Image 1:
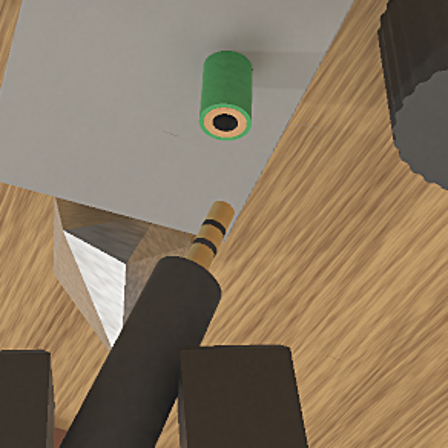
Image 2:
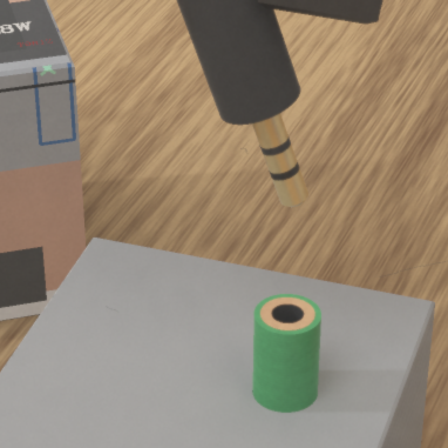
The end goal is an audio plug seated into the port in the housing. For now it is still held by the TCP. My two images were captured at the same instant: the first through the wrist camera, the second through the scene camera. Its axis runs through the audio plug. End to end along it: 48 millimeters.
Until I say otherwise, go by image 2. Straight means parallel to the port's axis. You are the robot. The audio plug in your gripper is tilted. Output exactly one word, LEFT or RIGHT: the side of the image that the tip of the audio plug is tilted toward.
RIGHT

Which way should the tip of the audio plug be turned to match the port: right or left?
Left
